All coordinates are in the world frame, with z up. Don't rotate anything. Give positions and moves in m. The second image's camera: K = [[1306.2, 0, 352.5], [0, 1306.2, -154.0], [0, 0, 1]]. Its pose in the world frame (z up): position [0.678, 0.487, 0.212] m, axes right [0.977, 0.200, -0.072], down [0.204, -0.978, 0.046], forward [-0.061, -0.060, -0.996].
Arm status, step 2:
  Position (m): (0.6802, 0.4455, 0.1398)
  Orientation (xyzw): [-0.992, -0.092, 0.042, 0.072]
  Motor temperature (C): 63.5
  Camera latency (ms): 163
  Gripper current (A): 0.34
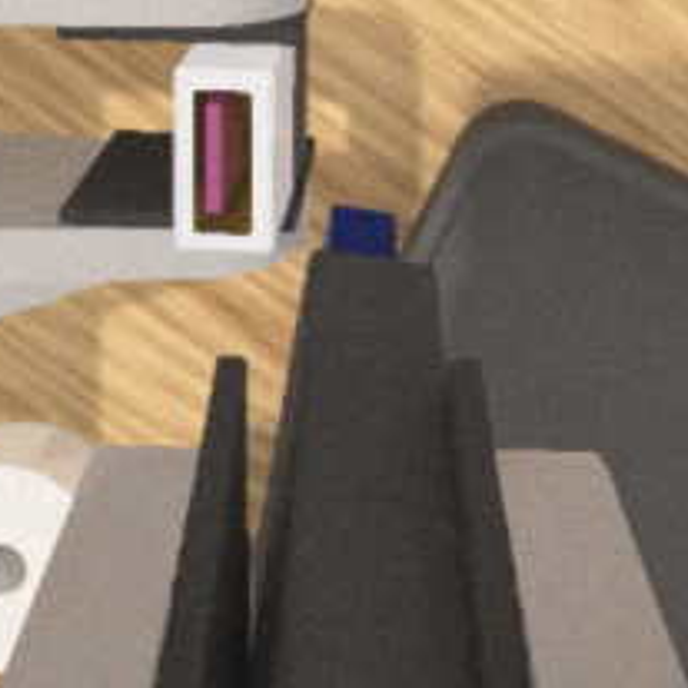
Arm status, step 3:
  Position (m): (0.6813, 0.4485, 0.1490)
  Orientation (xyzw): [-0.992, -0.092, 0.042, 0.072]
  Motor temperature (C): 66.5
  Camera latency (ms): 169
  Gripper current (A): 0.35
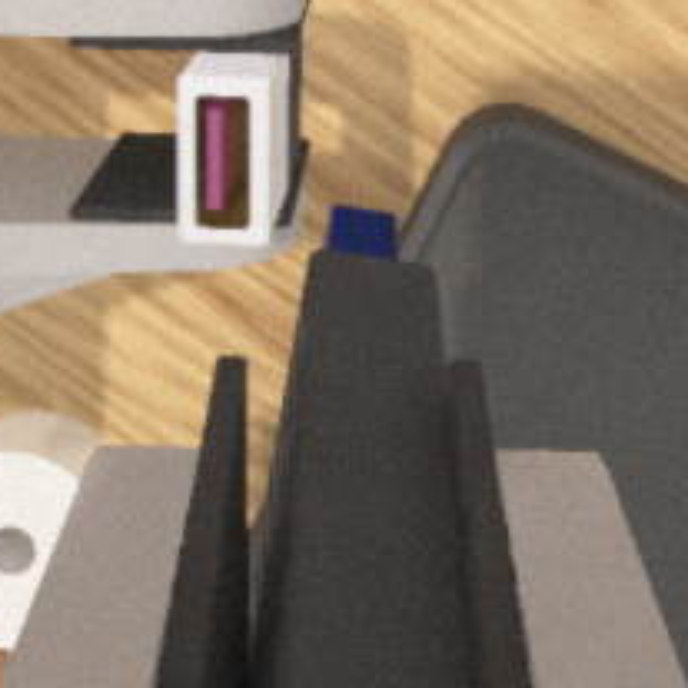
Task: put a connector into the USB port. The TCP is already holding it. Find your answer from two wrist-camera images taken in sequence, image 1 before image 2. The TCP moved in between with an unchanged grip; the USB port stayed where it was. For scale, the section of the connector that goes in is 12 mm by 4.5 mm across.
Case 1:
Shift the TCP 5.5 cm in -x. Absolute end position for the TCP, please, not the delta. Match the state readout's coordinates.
(0.6263, 0.4485, 0.1490)
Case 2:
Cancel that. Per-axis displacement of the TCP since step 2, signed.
(0.0011, 0.0030, 0.0092)
